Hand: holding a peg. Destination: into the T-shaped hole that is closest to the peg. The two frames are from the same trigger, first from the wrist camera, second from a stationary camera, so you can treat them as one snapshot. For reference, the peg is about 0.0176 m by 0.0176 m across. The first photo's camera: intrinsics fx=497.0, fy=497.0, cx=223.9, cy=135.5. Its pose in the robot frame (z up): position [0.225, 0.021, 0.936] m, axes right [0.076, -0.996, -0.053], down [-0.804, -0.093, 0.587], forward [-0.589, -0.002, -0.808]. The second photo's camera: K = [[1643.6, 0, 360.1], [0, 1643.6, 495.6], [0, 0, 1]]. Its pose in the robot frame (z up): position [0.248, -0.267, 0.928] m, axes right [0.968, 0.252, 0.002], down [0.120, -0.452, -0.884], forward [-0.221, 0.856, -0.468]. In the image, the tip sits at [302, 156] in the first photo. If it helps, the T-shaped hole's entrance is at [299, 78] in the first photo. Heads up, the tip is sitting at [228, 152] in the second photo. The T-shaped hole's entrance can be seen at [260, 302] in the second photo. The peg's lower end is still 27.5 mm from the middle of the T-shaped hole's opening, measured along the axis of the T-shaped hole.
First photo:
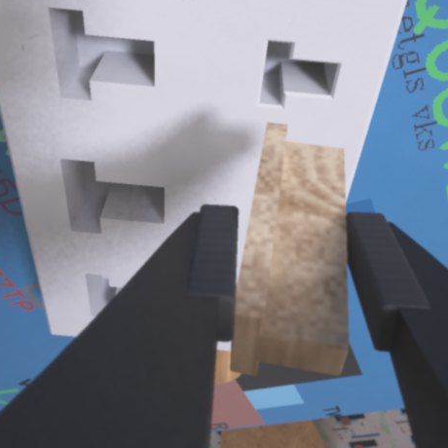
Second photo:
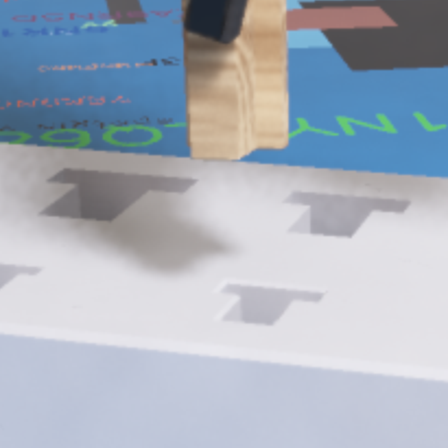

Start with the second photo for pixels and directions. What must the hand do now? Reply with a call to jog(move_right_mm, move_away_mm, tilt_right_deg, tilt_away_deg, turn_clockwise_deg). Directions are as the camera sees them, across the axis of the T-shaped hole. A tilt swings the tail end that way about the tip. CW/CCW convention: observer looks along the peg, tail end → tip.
jog(4.9, -1.8, 0, -7, 3)
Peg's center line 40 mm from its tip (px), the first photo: [290, 307]
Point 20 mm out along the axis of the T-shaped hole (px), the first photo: [304, 119]
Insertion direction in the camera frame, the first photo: [0.05, -0.59, 0.81]
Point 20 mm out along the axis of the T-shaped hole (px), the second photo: [257, 196]
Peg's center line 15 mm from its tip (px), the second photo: [225, 65]
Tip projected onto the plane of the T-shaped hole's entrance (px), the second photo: [233, 299]
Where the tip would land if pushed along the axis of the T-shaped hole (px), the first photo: [295, 94]
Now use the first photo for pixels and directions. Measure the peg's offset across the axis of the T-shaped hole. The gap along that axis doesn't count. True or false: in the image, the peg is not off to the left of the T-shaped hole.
False
